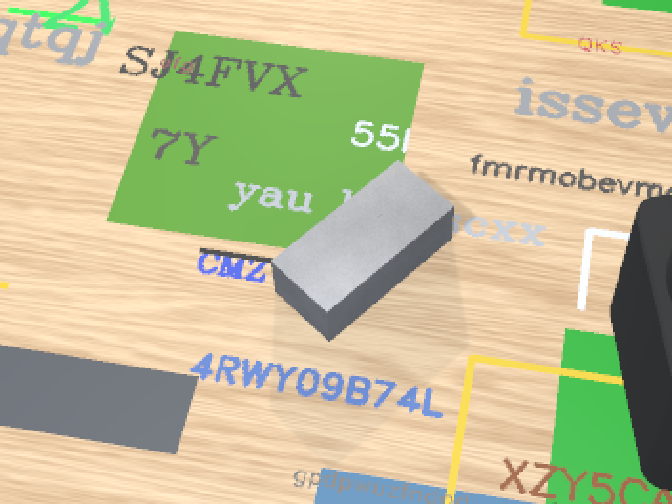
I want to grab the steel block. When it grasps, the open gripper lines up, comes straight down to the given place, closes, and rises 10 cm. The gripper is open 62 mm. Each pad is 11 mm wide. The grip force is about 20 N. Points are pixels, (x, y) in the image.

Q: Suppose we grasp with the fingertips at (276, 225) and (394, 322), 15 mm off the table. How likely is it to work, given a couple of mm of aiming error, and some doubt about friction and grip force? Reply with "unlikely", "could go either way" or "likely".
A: likely
